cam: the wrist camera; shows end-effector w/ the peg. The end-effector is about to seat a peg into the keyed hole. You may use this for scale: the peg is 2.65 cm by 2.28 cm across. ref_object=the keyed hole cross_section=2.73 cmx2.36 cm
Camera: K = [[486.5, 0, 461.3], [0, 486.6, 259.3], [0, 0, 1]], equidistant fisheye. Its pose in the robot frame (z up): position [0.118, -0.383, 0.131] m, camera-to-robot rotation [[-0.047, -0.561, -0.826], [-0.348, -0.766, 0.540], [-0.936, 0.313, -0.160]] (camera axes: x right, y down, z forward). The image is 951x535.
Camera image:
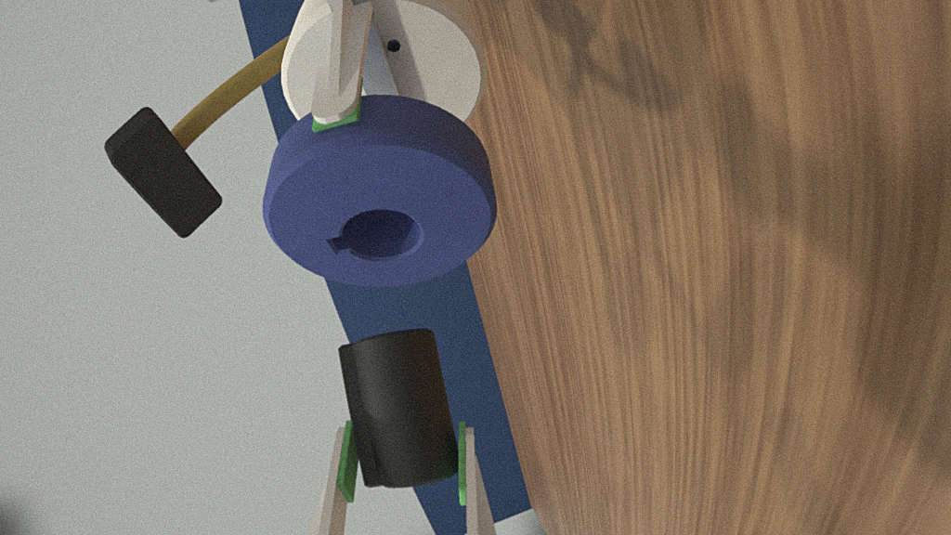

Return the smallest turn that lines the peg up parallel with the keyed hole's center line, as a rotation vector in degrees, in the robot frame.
[-6, 5, 19]
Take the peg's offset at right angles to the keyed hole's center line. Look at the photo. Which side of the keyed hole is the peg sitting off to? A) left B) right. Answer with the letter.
B
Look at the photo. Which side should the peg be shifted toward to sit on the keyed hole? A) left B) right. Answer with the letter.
A
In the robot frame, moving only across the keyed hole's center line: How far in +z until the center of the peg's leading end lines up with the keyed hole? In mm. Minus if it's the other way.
1.9
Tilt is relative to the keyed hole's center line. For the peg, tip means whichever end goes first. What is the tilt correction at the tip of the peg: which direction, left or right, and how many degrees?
Right, 9°
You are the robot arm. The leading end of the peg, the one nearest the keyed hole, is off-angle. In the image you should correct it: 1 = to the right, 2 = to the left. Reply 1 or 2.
1
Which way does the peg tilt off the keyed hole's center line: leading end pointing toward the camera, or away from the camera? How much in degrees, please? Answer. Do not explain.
Toward, 19°
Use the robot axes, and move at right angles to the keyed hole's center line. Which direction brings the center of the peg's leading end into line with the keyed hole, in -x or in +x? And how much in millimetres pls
+x, 5.1 mm
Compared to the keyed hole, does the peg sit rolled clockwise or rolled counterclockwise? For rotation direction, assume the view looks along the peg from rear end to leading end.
Clockwise
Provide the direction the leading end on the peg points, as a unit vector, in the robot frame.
[0.34, 0.93, -0.15]
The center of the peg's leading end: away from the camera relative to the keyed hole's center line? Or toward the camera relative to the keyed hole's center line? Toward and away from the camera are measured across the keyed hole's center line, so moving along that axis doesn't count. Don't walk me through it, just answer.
Away
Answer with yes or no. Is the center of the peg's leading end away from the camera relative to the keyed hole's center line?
Yes
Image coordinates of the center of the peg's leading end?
(392, 336)
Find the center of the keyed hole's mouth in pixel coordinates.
(381, 237)
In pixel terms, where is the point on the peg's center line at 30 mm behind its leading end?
(413, 444)
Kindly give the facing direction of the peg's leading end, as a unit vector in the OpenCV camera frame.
[-0.20, -0.95, 0.24]
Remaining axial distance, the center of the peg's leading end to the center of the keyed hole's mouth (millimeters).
30.5 mm
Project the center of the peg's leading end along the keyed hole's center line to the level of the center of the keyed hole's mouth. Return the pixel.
(390, 246)
